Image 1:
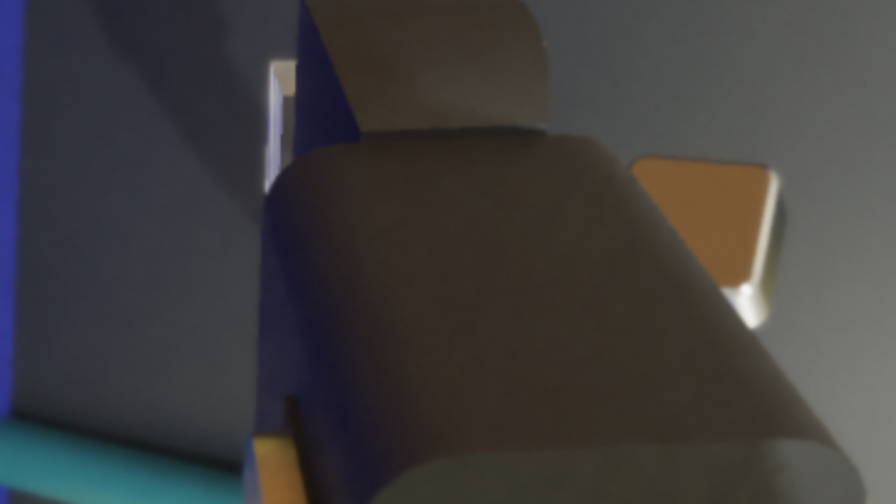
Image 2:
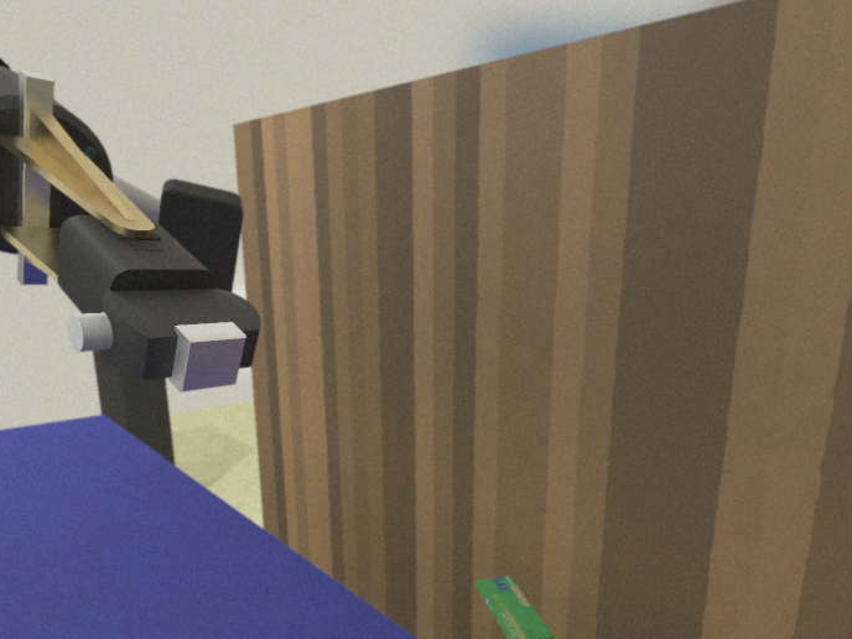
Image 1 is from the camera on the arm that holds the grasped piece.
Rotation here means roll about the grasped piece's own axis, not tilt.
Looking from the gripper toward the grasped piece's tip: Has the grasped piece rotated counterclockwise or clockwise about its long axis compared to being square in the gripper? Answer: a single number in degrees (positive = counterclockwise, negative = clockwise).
0.0
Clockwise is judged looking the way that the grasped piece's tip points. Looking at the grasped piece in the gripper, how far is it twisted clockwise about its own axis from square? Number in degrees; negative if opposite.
0.0
